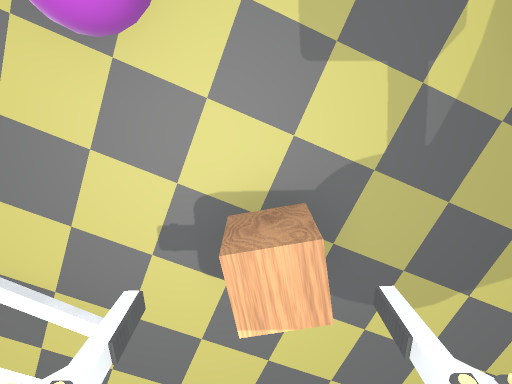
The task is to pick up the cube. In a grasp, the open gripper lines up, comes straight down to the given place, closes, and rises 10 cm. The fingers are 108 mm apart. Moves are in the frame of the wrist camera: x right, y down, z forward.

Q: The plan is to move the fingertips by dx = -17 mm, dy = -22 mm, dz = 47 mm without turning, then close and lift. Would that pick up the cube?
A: Yes
